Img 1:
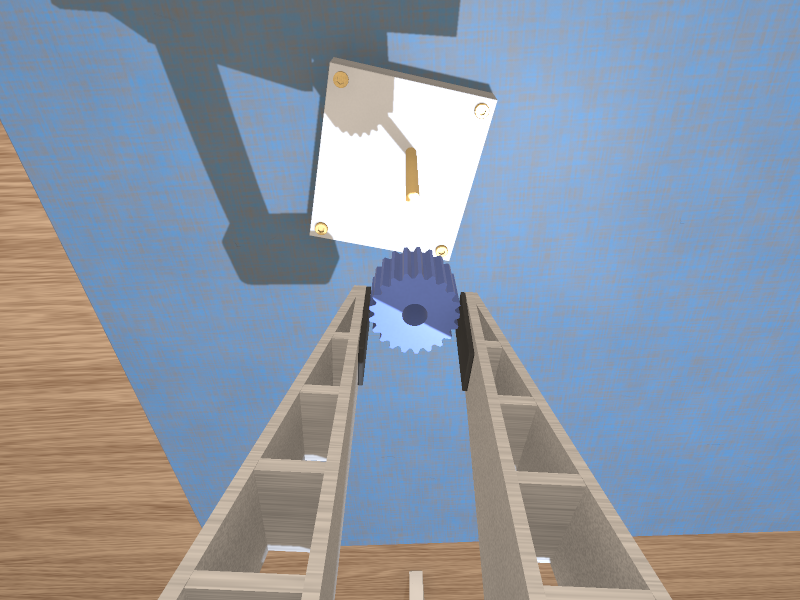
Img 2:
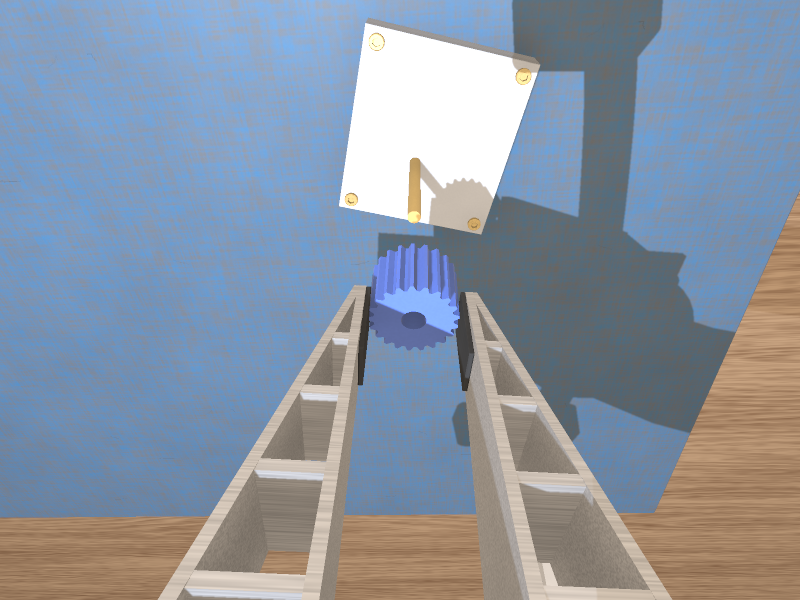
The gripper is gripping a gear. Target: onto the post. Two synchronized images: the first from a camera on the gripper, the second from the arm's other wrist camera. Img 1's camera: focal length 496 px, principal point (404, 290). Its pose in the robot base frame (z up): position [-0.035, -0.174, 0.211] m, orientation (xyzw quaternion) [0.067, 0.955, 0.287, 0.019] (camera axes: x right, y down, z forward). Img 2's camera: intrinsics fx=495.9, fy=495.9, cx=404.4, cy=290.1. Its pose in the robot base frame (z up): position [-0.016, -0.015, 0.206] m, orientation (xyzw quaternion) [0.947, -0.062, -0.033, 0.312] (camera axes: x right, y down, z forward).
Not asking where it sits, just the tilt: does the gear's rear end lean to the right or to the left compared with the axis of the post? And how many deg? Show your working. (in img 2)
Leading end at (414, 277)
10 mm back along its center line: (413, 301)
If it were straight, that would be at (414, 298)
The difference has a component of 0.0 px to the right
At about 3.67 px/mm, that's 0.0 / 3.67 = 0.0 mm
Its rear end leans asin(0.0 / 10) = 0° that way
Answer: 0 degrees

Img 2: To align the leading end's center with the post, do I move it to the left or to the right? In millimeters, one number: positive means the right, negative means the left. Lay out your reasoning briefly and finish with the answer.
Leading end at (414, 277), post at (414, 217)
Gap along the axis ≈ 48.1 mm
Pushed straight on, it lands at (415, 201)
Its miss has a component of 1.1 px to the right
Scale that way ≈ 2.7 px/mm
Offset = 1.1 / 2.7 = 0.4 mm
Answer: -0.4

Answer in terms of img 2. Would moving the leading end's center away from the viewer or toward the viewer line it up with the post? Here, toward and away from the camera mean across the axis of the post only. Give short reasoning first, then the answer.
Img 2: leading end at (414, 277), post at (414, 217)
Img 1: leading end at (413, 284), post at (412, 198)
Let g be the gap along the axis, d the offset away from img 2's camera, and s the offset to the right in img 2
s ≈ 0.4 mm
In img 2 it looks 17.0 mm out along the axis: 0.47 g + 0.88 d = 17.0
In img 1 it looks 24.7 mm out along the axis: 0.39 g - 0.92 d - 0.05 s = 24.7
Solving: g = 48.2 mm, d = -6.4 mm
Answer: Away

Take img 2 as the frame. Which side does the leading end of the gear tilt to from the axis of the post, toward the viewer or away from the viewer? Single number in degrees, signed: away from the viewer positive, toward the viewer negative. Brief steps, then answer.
If it were straight, the gear would be seen about 35° from end-on
It's seen about 41° from end-on
Its rear end leans 41 - 35 = 6° away from the viewer, so its leading end points toward the viewer
Answer: -6
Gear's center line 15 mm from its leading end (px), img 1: (414, 310)
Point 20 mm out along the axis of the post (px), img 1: (413, 222)
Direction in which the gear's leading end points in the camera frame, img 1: [0.00, -0.46, 0.89]
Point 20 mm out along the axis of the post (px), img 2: (413, 245)
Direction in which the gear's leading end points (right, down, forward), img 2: [0.02, -0.68, 0.74]
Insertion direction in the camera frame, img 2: [0.02, -0.60, 0.80]
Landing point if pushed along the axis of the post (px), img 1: (411, 215)
